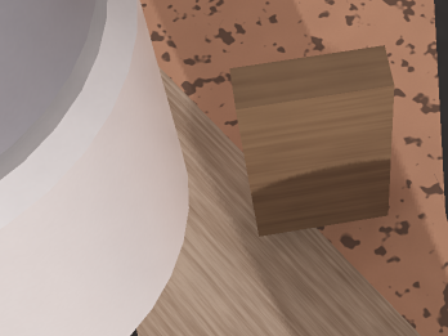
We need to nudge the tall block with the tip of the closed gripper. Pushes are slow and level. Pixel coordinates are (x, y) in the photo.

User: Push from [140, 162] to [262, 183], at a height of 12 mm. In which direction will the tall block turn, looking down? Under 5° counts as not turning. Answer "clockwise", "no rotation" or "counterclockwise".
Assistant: no rotation
